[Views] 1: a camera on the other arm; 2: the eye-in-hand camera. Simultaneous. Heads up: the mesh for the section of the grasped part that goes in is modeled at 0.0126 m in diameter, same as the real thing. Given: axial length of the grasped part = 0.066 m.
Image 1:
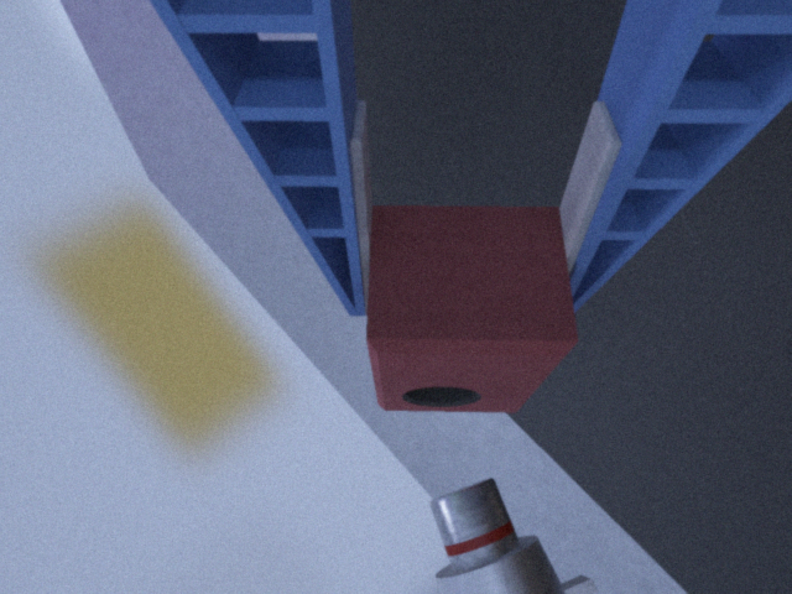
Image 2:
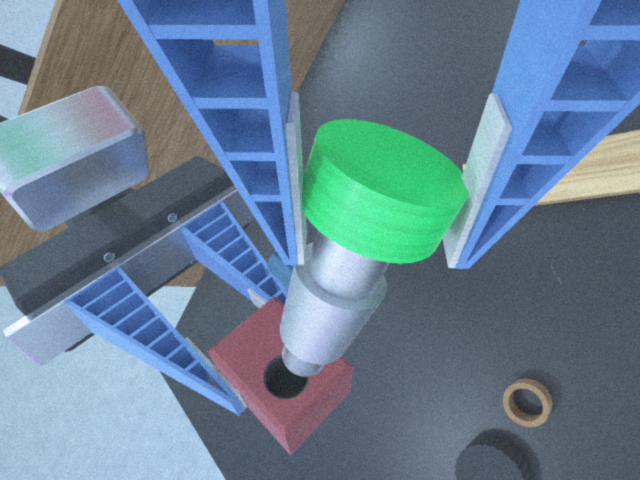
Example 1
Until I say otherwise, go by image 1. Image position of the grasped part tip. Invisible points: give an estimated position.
[461, 489]

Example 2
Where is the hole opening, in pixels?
[441, 397]

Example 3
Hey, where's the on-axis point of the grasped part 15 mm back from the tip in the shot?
[494, 577]

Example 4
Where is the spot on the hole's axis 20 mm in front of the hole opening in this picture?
[443, 513]

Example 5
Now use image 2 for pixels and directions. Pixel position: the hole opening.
[286, 375]

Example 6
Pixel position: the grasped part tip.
[302, 358]

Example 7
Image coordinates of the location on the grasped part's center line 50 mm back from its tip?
[363, 224]

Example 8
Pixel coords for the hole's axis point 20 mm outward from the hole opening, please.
[281, 349]

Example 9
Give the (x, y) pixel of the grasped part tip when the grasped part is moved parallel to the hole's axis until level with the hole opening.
[305, 378]

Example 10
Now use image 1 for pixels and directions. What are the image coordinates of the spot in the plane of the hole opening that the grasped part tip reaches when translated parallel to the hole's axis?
[458, 404]

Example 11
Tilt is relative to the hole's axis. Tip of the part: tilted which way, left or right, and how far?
20° to the left

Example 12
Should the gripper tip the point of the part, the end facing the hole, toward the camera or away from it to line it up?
Away from it

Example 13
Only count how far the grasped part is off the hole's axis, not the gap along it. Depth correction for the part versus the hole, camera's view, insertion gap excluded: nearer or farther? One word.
nearer

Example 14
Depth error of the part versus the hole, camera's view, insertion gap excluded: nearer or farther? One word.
farther
